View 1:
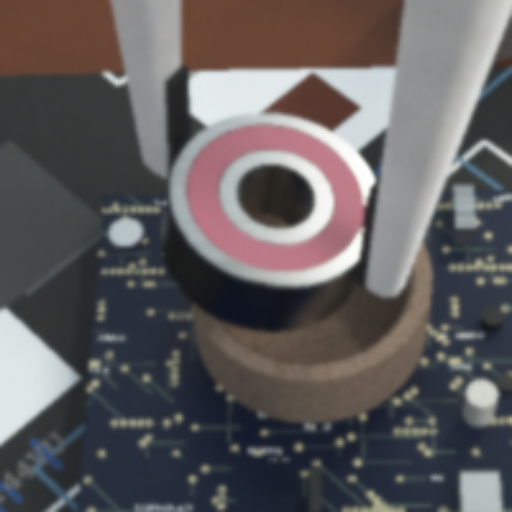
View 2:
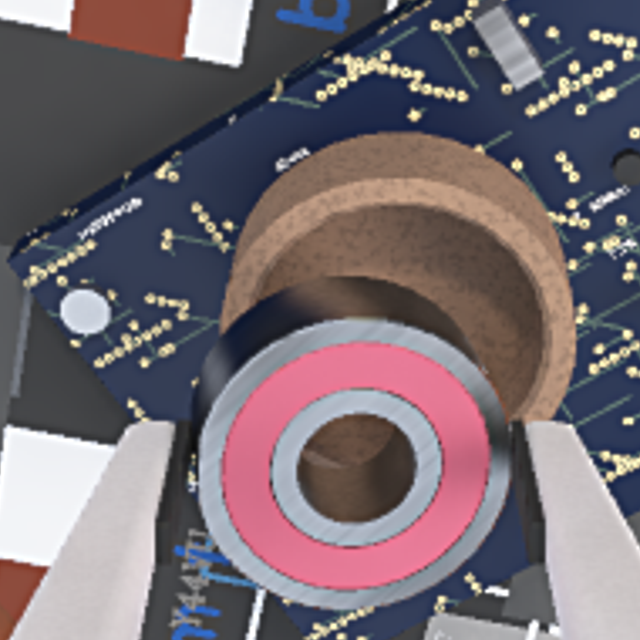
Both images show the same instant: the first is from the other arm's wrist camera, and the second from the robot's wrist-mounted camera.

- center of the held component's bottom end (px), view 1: (262, 245)
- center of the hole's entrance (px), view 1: (309, 275)
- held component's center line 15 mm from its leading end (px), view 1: (275, 197)
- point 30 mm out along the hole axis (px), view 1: (308, 179)
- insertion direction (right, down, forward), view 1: [0.05, 0.49, 0.87]
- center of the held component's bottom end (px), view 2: (340, 416)
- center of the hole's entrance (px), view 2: (397, 343)
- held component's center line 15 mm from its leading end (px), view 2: (356, 467)
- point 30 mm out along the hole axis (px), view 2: (395, 462)
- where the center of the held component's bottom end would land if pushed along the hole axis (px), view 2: (343, 376)
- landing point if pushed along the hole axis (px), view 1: (264, 278)
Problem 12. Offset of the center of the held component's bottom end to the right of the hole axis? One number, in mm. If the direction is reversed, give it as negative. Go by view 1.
-8.8
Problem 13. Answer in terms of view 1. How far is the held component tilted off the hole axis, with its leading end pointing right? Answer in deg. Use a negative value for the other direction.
-11
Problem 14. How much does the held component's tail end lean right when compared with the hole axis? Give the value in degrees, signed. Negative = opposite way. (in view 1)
11
